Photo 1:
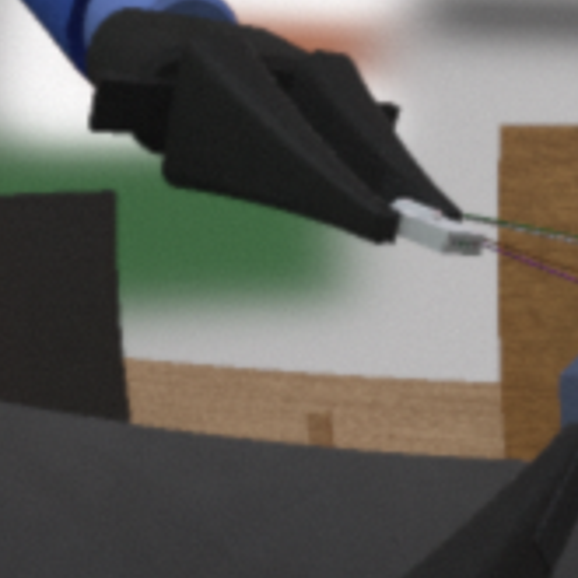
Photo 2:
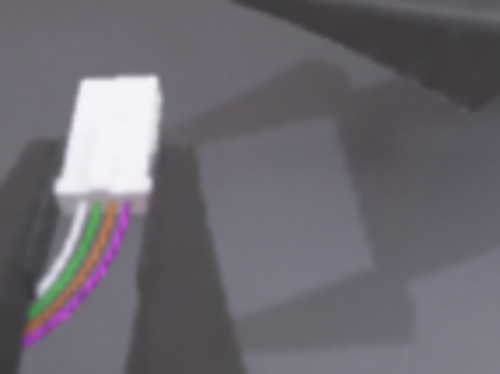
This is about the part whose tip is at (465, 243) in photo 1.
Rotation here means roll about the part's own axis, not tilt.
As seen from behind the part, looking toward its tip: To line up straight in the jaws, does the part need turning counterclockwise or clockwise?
Clockwise
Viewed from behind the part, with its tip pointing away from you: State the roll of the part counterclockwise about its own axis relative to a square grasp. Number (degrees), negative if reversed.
5
